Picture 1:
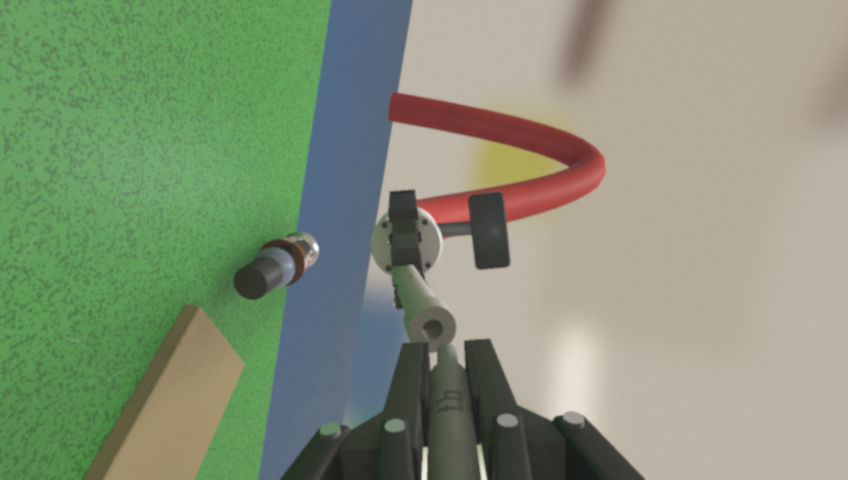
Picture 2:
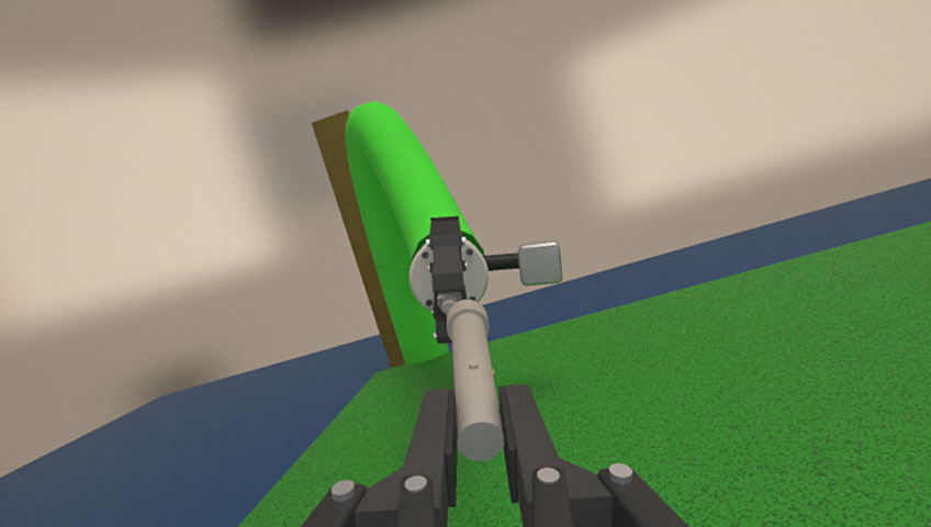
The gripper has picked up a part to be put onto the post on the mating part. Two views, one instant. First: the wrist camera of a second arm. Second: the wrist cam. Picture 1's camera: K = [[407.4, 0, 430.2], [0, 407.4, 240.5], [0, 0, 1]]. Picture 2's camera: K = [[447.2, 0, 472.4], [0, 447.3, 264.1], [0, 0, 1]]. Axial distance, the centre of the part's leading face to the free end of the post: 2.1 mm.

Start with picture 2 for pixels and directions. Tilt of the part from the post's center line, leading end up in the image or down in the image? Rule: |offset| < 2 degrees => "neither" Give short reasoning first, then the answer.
Leading end at x=467, y=318
50 mm back along its center line: x=473, y=377
If it were straight, that would be at x=472, y=349
The difference has a component of 28.5 px down in the image
At about 2.72 px/mm, that's 28.5 / 2.72 = 10.5 mm
Its tail end leans asin(10.5 / 50) = 12° that way, so its leading end points up in the image
Final answer: up
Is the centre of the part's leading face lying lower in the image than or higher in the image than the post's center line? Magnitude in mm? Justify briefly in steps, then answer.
Leading end at x=467, y=318, post at x=449, y=308
Gap along the axis ≈ 2.1 mm
Pushed straight on, it lands at x=466, y=317
Its miss has a component of 9.0 px down in the image
Scale that way ≈ 2.1 px/mm
Offset = 9.0 / 2.1 = 4.3 mm
Final answer: lower, 4.3 mm
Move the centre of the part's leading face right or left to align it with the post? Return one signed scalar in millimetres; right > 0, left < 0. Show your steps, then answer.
Leading end at x=467, y=318, post at x=449, y=308
Gap along the axis ≈ 2.1 mm
Pushed straight on, it lands at x=466, y=317
Its miss has a component of 17.2 px right
Scale that way ≈ 2.14 px/mm
Offset = 17.2 / 2.14 = 8.0 mm
Final answer: -8.0
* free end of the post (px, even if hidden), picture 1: x=446, y=351
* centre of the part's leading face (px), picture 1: x=432, y=329
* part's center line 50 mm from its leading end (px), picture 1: x=412, y=289
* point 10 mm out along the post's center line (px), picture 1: x=446, y=339
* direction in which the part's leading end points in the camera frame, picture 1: [0.20, 0.19, -0.96]
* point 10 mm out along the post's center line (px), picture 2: x=449, y=312
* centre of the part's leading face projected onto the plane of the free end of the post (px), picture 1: x=432, y=332
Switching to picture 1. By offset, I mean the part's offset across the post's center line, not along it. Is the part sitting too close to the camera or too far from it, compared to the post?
Too close
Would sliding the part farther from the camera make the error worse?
No
